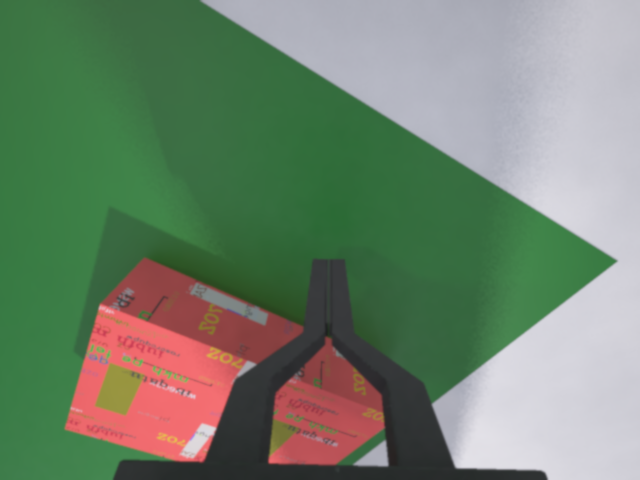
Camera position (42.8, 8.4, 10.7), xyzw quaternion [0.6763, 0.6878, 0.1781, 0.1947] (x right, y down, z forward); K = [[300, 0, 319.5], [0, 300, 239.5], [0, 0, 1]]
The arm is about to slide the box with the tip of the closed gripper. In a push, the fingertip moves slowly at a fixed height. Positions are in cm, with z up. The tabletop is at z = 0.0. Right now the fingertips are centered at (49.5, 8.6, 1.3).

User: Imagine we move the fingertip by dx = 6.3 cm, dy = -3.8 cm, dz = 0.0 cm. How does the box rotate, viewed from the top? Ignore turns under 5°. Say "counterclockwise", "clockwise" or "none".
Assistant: none
